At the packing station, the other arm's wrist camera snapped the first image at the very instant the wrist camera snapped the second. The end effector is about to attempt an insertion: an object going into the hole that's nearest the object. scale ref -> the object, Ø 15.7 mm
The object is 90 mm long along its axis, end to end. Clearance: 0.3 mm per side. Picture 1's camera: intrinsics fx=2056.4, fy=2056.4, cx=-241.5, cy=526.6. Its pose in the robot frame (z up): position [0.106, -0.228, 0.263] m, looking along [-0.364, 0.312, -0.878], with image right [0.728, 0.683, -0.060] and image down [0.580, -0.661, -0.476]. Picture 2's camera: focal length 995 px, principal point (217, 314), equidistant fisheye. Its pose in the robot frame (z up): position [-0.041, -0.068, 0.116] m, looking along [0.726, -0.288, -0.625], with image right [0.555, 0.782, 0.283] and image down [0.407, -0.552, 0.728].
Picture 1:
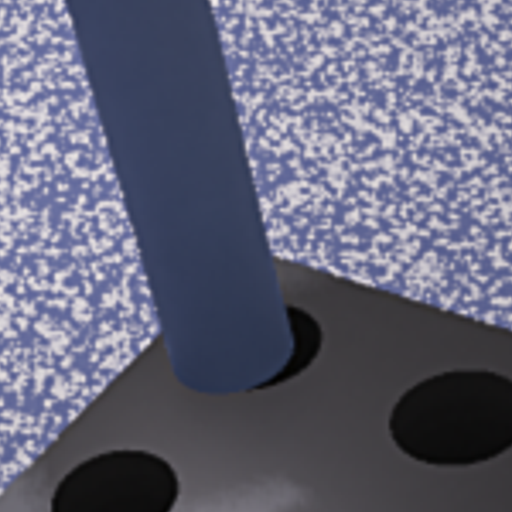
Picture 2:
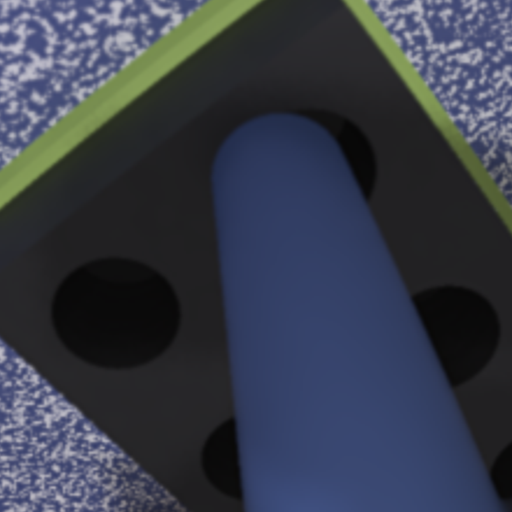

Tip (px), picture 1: (231, 353)
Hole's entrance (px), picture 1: (258, 346)
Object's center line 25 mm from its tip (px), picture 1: (191, 201)
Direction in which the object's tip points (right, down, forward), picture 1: [0.34, 0.69, 0.63]
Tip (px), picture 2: (279, 177)
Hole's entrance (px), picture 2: (308, 174)
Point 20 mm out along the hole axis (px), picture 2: (333, 251)
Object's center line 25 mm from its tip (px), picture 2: (305, 271)
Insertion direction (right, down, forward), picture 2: [-0.04, -0.51, 0.86]
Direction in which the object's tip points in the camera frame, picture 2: [-0.04, -0.48, 0.88]
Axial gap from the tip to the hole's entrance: 0.5 mm
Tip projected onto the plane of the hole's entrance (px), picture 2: (279, 176)
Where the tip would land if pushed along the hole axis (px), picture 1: (232, 355)

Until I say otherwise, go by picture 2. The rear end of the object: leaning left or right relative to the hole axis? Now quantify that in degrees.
1 degree right

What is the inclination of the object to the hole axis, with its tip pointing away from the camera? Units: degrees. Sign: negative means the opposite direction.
2

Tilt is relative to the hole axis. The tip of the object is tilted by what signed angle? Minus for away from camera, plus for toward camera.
-2°
